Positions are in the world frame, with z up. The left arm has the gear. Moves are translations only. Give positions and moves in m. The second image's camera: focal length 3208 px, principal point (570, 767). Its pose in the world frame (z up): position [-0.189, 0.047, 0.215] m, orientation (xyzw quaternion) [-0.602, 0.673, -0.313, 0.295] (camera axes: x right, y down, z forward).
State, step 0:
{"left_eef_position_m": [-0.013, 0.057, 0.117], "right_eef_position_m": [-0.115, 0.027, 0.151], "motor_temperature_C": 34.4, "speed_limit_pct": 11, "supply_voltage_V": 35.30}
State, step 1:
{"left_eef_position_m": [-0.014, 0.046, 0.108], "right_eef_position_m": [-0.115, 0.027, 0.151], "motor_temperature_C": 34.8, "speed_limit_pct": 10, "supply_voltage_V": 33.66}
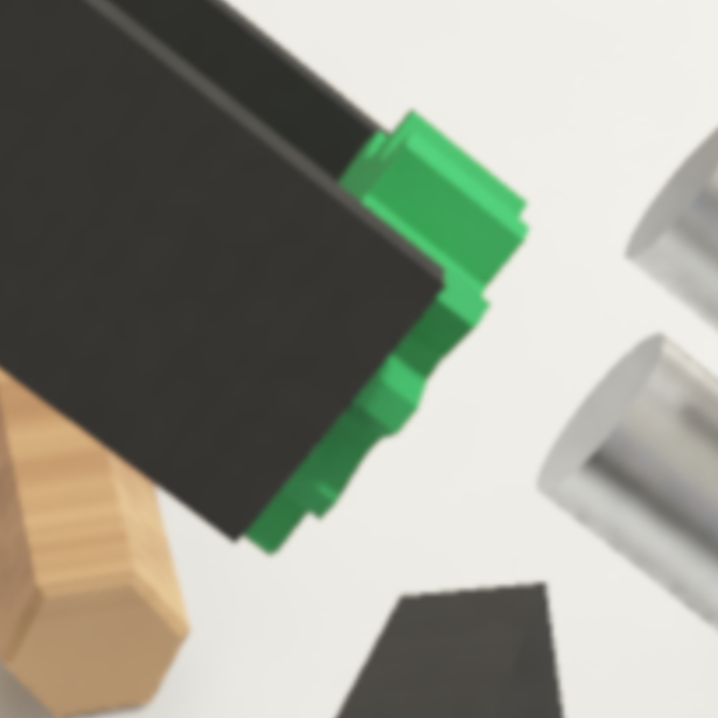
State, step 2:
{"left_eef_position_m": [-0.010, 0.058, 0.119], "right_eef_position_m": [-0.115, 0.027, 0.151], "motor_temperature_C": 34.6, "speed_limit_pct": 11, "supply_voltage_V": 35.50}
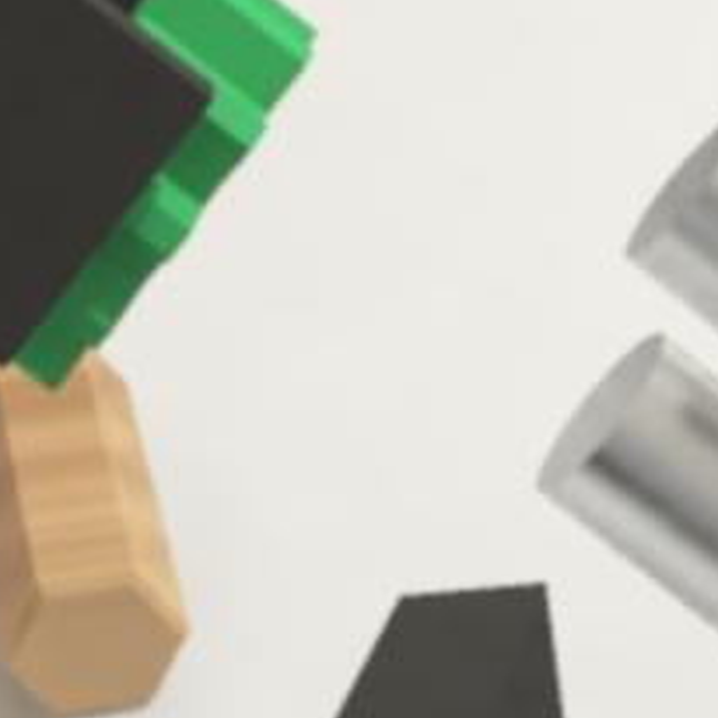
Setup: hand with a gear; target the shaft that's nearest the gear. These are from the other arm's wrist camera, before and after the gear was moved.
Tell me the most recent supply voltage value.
35.50 V
